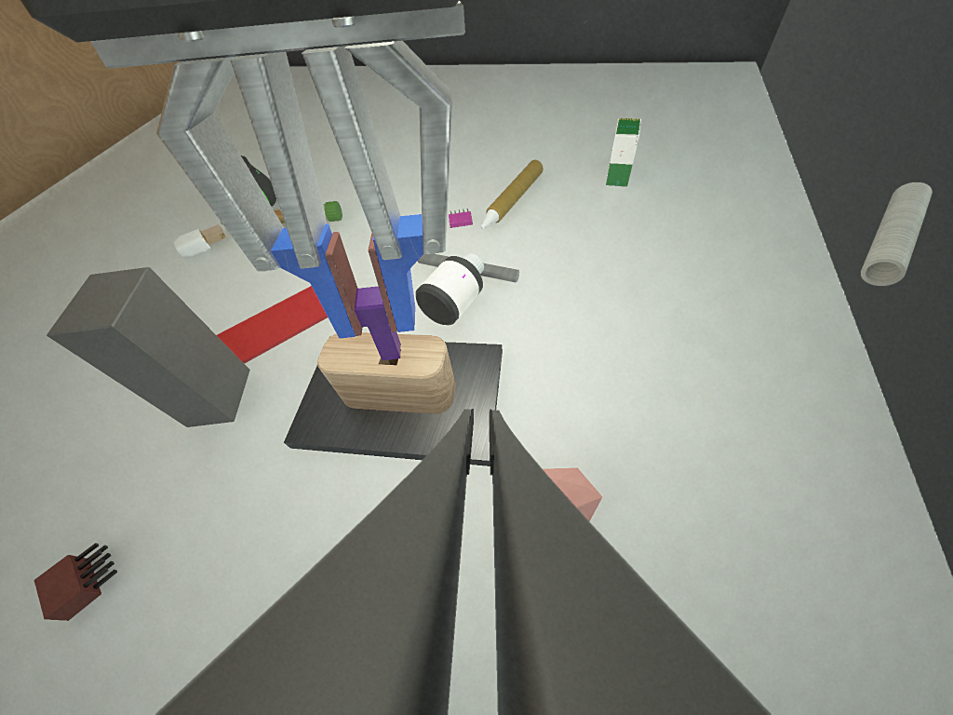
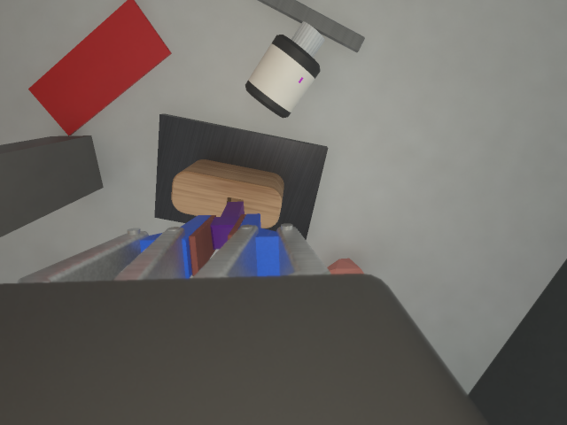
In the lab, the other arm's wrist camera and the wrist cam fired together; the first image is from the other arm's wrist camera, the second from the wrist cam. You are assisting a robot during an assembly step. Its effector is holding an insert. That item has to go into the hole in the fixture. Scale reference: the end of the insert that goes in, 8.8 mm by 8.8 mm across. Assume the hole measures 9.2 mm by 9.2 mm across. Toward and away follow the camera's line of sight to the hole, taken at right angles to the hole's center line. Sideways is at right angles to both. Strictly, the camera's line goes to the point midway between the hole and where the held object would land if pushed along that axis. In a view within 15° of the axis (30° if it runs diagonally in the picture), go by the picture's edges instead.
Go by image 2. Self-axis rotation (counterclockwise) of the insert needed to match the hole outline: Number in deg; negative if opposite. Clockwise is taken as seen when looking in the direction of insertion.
-13
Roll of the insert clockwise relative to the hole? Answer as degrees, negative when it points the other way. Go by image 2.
-13
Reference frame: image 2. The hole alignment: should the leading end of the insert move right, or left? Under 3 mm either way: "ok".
ok
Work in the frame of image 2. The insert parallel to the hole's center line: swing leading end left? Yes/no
No
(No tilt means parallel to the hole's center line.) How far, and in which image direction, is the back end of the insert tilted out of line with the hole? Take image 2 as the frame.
2° to the right
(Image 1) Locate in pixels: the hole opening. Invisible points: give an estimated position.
(389, 356)
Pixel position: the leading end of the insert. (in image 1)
(391, 352)
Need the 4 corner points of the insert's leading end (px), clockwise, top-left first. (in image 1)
(382, 345), (400, 343), (400, 358), (381, 360)
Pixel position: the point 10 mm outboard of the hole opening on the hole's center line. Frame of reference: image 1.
(384, 344)
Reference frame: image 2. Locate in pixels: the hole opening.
(234, 206)
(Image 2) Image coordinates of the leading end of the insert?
(236, 208)
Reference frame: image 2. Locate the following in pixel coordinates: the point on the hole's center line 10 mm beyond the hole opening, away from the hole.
(230, 212)
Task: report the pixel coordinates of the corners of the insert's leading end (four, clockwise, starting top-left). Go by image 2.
(227, 201), (243, 201), (244, 215), (229, 216)
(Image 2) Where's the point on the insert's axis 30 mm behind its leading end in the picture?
(227, 231)
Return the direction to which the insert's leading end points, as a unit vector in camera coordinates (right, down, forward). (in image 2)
[-0.01, -0.36, 0.93]
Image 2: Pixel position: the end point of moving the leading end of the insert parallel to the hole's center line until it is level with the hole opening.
(237, 206)
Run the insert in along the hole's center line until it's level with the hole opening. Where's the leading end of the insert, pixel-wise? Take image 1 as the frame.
(393, 356)
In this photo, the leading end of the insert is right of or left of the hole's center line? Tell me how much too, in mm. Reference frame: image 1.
Right, 2 mm
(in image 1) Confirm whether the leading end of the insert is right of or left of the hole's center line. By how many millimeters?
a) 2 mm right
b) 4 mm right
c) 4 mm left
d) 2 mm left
a
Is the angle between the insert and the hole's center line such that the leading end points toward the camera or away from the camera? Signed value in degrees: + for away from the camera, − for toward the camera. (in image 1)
1
